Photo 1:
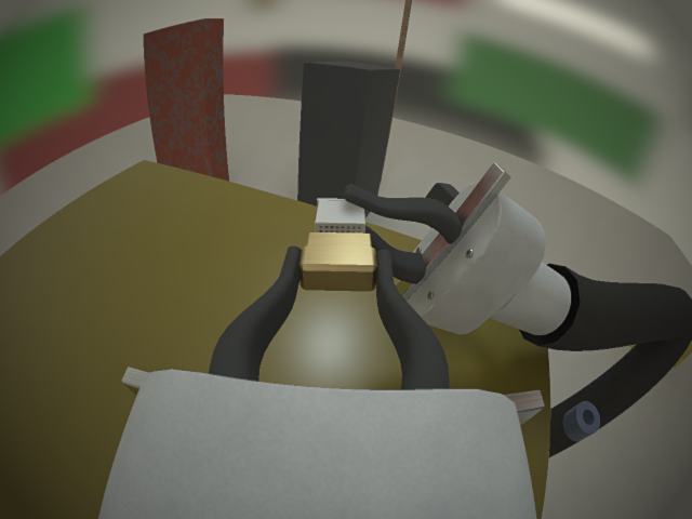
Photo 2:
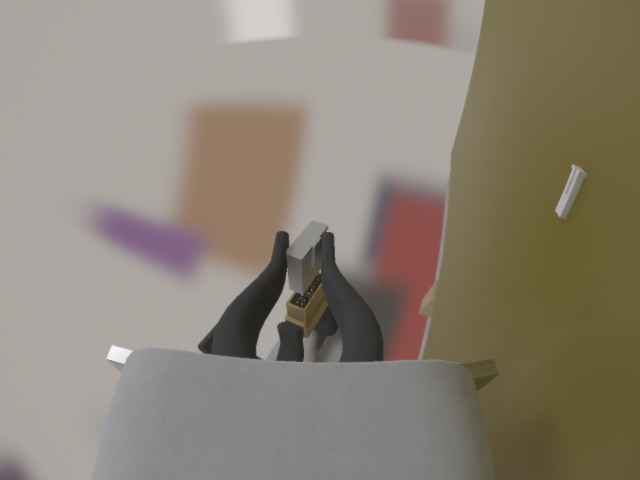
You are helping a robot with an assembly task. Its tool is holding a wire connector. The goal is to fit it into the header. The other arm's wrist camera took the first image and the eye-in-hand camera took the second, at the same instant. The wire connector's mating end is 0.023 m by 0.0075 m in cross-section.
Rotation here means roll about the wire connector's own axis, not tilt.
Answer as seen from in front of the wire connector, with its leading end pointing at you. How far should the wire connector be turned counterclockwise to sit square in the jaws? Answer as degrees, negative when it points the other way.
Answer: -25

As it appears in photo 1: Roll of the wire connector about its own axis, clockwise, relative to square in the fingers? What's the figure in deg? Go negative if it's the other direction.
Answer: -25

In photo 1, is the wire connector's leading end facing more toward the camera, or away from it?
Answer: toward

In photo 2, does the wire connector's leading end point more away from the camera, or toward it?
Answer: away
